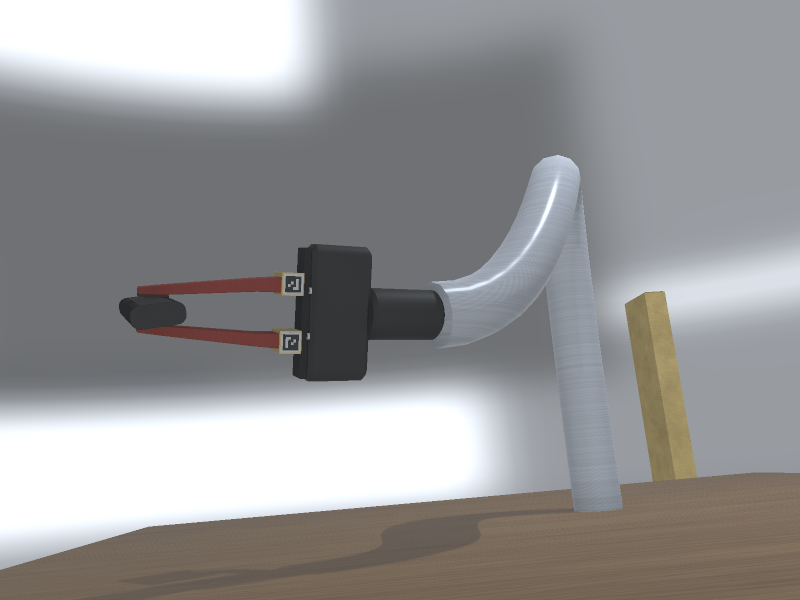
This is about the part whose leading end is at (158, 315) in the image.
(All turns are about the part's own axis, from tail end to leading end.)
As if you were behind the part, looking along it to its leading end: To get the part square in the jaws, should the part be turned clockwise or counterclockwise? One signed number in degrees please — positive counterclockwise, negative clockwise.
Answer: +9
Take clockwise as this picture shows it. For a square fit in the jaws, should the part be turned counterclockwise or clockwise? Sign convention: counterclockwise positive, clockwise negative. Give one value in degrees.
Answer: -9
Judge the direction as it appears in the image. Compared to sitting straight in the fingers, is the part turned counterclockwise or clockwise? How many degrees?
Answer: 9° counterclockwise
